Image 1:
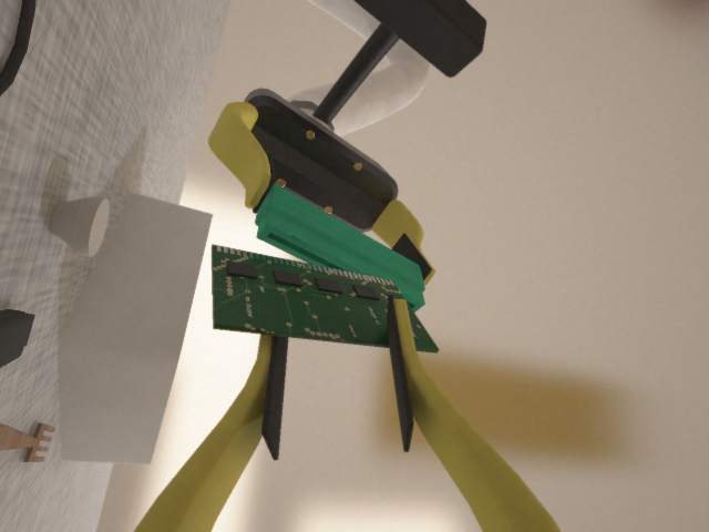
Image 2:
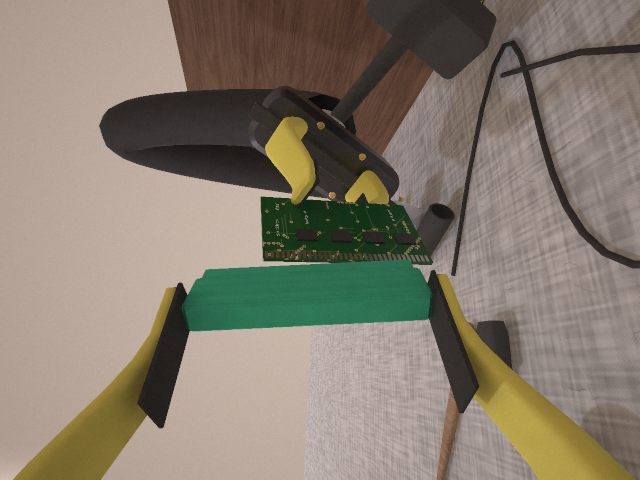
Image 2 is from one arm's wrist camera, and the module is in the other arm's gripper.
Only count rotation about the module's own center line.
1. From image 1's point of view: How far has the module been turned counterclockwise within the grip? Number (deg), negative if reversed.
-26
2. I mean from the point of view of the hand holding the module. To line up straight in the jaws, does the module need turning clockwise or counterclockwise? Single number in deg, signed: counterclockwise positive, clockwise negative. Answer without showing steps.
+26
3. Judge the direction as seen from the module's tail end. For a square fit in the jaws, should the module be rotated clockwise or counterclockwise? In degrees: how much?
26° counterclockwise
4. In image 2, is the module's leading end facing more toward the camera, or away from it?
toward
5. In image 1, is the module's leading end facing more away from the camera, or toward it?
away
